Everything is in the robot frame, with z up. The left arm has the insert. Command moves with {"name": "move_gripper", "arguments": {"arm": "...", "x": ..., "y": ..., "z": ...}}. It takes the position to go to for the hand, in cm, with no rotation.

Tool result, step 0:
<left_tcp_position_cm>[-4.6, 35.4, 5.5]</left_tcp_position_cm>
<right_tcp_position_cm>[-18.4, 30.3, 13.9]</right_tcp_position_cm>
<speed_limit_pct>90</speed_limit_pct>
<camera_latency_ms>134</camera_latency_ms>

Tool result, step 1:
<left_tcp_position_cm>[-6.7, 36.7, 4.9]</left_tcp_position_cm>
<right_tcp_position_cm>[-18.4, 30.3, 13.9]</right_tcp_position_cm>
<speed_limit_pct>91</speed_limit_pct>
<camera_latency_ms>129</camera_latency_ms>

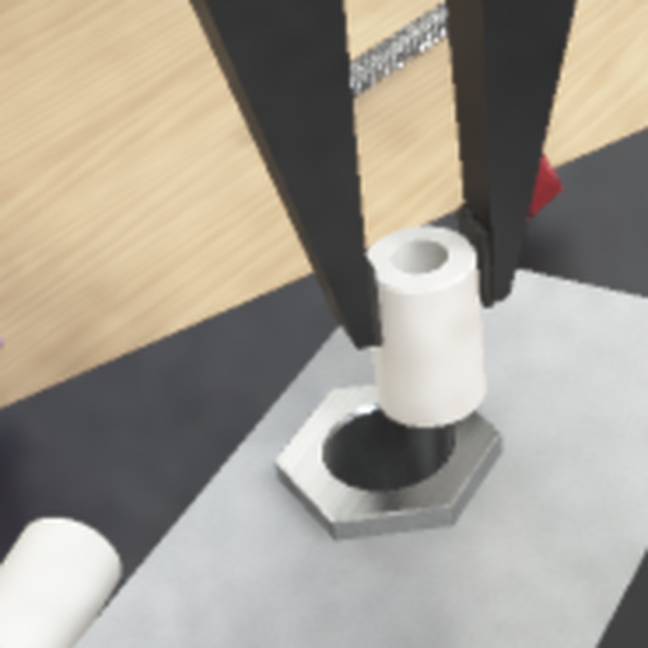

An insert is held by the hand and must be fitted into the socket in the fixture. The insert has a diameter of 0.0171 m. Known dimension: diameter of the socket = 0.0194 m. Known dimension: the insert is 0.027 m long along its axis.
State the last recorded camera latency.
129 ms
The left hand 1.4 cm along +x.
{"name": "move_gripper", "arguments": {"arm": "left", "x": -5.3, "y": 36.7, "z": 4.9}}
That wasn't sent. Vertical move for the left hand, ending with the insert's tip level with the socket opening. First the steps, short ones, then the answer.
Now at [-6.7, 36.7, 4.9]
Move by [0.0, 0.0, -0.1]
x: -6.7 + 0.0 = -6.7
y: 36.7 + 0.0 = 36.7
z: 4.9 - 0.1 = 4.8
=> {"name": "move_gripper", "arguments": {"arm": "left", "x": -6.7, "y": 36.7, "z": 4.8}}
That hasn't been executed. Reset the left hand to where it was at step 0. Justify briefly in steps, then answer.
Now at [-6.7, 36.7, 4.9]
Move by [2.1, -1.3, 0.6]
x: -6.7 + 2.1 = -4.6
y: 36.7 - 1.3 = 35.4
z: 4.9 + 0.6 = 5.5
=> {"name": "move_gripper", "arguments": {"arm": "left", "x": -4.6, "y": 35.4, "z": 5.5}}
